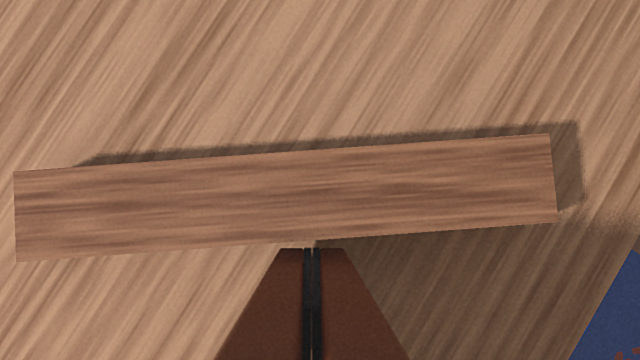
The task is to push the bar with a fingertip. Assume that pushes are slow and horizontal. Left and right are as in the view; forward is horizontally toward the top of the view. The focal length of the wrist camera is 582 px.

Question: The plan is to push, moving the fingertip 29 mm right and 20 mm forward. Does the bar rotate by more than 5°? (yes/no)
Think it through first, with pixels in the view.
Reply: The push goes from [311, 275] to [428, 192].
In the view, it goes mostly right.
The center of mass is at [288, 198].
The push's line passes below the center of mass.
Pushing right, below the center of mass, turns it counterclockwise.
Answer: yes
